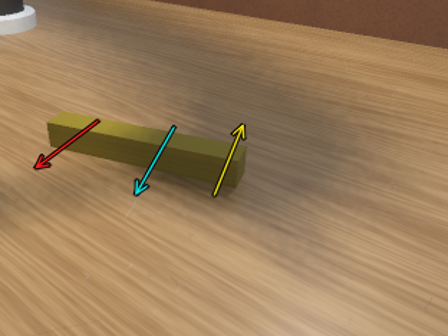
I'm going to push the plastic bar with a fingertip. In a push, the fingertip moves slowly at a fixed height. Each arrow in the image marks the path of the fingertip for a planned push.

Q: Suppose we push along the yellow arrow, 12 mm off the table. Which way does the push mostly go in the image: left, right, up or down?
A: up

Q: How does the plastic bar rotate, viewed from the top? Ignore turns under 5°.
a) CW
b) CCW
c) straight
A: b
